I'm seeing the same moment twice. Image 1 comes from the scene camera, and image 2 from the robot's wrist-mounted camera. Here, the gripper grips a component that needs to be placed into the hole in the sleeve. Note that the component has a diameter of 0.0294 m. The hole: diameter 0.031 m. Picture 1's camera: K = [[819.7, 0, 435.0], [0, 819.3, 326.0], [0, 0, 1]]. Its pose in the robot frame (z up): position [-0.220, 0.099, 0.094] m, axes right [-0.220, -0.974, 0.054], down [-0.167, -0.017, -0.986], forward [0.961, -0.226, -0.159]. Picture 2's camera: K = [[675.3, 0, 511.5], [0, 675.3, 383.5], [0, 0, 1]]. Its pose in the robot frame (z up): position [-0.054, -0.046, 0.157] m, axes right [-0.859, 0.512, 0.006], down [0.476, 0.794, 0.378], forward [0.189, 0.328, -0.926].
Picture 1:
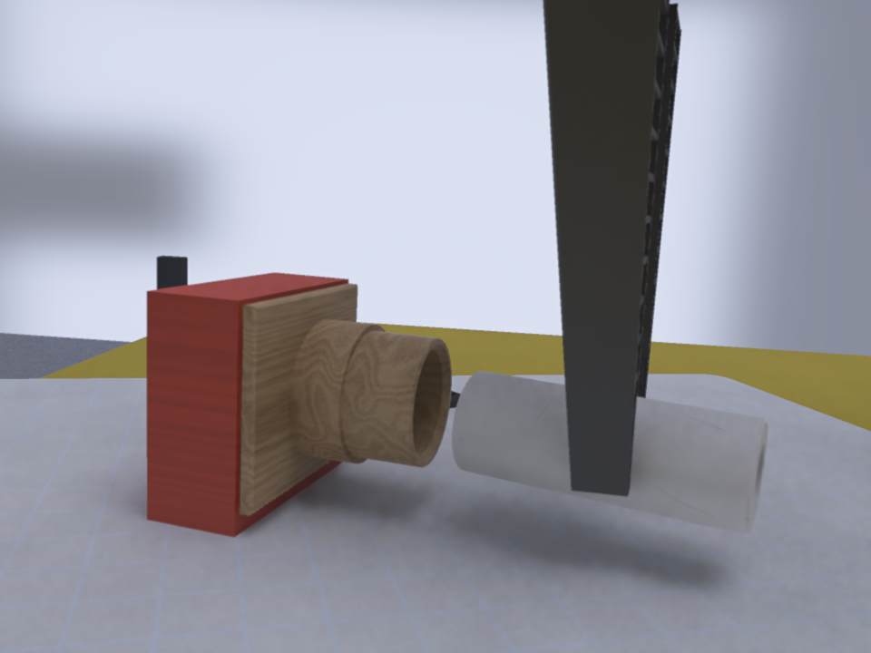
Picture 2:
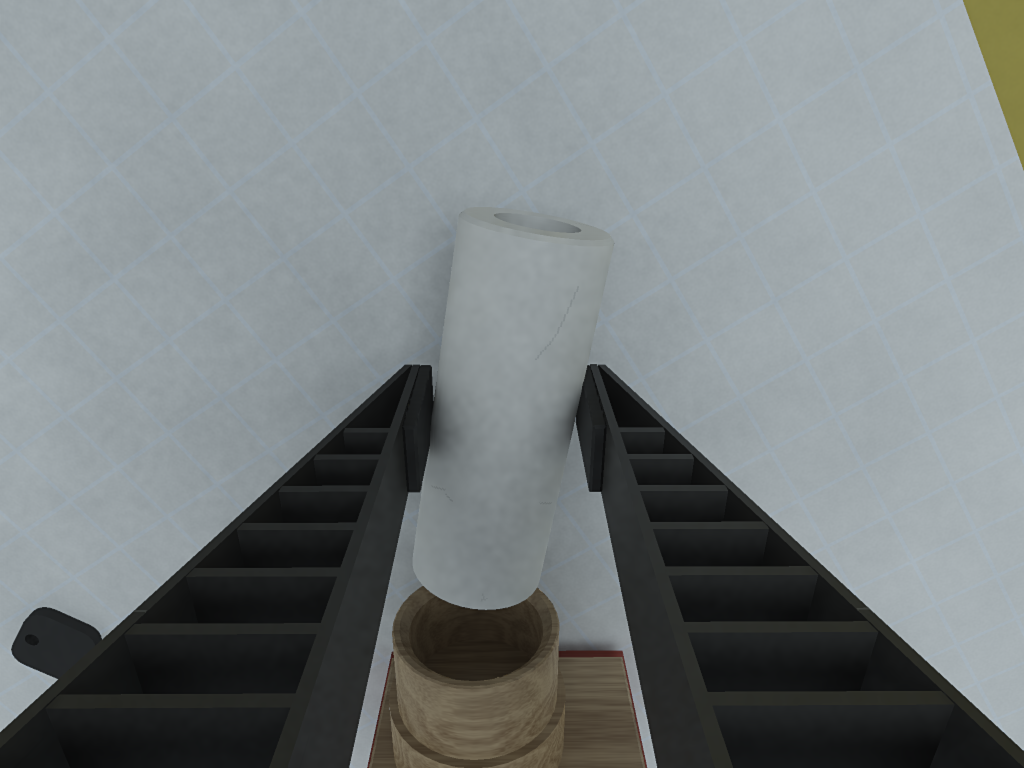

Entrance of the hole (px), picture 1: (432, 402)
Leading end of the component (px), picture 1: (474, 420)
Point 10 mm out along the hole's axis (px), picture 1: (465, 407)
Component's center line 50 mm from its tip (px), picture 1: (646, 454)
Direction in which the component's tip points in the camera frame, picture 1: [-0.88, -0.13, 0.45]
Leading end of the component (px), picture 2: (476, 565)
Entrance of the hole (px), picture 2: (476, 621)
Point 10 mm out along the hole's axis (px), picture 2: (475, 586)
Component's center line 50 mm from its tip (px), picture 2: (512, 361)
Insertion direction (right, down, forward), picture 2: [0.00, 0.93, 0.38]
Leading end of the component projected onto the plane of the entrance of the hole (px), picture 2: (477, 610)
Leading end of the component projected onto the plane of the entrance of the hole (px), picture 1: (432, 414)
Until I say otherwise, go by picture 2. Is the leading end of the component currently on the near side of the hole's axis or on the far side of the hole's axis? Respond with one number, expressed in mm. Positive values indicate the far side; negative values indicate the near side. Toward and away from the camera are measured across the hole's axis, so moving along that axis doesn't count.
3.6
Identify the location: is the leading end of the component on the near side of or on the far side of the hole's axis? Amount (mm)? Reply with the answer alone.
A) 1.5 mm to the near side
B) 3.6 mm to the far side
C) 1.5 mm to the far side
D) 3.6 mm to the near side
B
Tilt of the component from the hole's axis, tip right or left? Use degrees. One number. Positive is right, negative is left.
-9
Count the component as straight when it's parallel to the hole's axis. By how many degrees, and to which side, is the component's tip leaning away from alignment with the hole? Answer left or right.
9 degrees, left
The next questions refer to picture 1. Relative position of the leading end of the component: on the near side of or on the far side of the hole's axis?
Far side
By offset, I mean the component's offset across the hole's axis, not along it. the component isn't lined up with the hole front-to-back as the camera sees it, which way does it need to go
forward, toward the camera
